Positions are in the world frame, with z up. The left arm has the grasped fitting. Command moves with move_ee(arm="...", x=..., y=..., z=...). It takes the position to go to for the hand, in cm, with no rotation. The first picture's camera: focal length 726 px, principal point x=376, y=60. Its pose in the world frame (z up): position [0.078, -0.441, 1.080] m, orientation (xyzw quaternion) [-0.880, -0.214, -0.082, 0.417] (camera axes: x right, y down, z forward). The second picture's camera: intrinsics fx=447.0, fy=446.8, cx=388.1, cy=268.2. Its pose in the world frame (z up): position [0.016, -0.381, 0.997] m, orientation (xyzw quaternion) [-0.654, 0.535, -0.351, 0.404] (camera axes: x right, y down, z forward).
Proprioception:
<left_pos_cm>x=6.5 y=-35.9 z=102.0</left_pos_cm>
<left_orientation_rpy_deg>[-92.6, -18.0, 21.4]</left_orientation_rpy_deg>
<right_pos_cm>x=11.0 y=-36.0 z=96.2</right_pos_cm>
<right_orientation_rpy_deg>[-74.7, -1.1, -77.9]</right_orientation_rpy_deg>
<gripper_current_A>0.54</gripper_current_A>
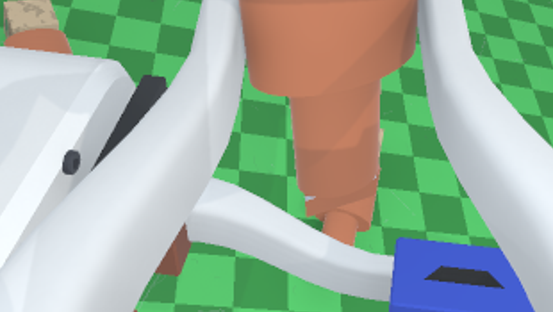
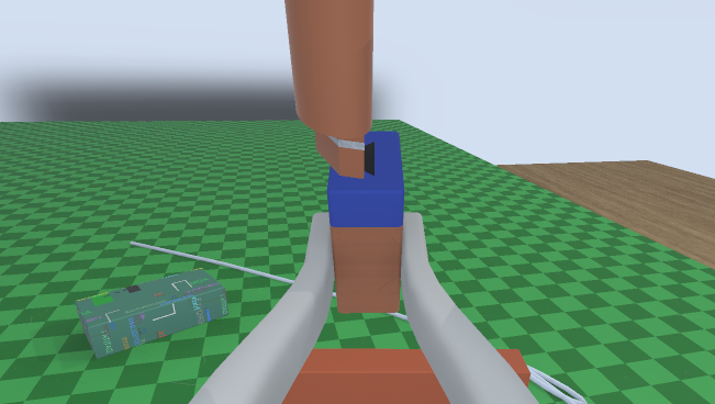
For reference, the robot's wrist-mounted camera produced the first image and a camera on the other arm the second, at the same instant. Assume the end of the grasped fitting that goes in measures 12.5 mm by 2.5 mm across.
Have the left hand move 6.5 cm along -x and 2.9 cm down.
move_ee(arm="left", x=0.0, y=-35.9, z=99.1)
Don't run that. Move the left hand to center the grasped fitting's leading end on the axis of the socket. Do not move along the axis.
move_ee(arm="left", x=8.7, y=-35.8, z=102.7)
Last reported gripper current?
0.54 A
